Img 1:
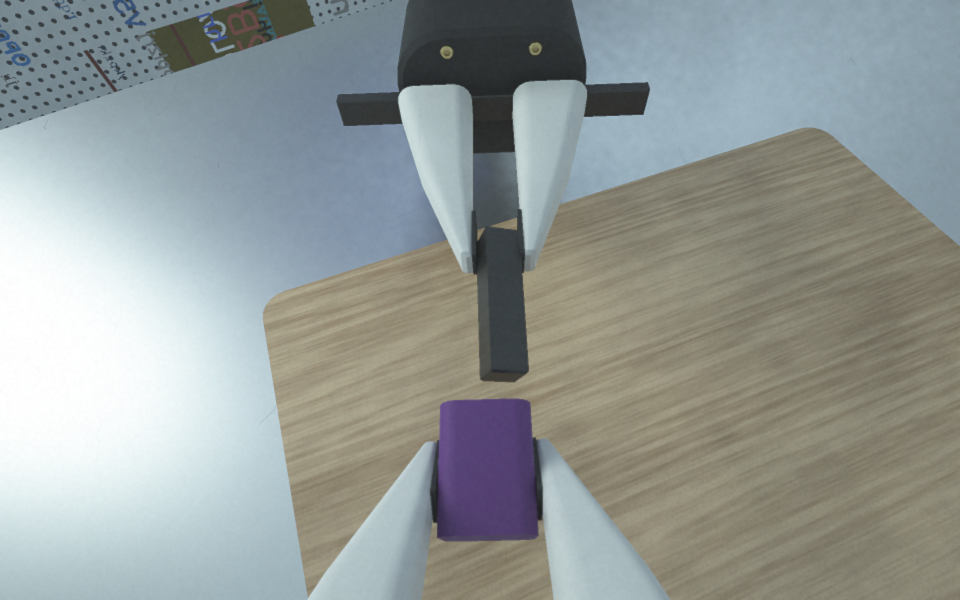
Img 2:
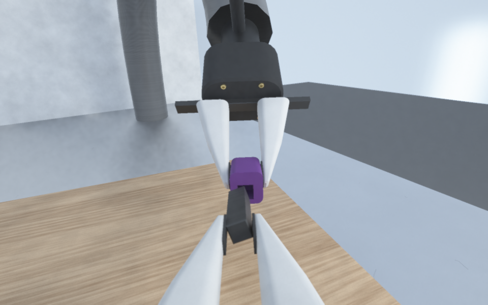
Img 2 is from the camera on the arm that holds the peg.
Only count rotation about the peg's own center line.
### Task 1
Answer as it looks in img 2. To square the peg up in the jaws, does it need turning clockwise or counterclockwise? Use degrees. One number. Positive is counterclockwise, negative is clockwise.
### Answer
-18.3

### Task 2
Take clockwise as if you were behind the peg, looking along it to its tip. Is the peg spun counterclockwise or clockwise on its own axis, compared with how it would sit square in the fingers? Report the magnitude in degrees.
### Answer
counterclockwise, 18.3°

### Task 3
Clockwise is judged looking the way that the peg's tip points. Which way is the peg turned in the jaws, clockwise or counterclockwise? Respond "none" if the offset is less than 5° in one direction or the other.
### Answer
counterclockwise
